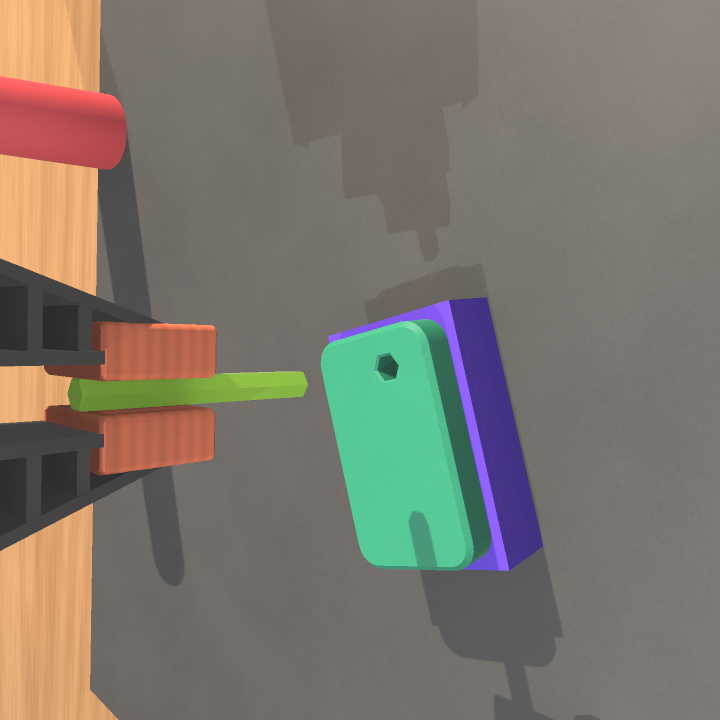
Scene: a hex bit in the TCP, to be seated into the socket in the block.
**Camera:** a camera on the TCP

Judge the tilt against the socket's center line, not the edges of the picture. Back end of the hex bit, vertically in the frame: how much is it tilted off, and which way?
6°, up
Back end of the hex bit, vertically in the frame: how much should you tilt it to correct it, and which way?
6°, down
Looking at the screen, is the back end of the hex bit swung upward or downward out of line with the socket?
upward
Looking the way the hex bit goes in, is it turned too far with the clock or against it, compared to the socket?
With it
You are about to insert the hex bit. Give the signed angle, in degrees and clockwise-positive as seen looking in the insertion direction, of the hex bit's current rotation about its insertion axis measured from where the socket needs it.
+13°
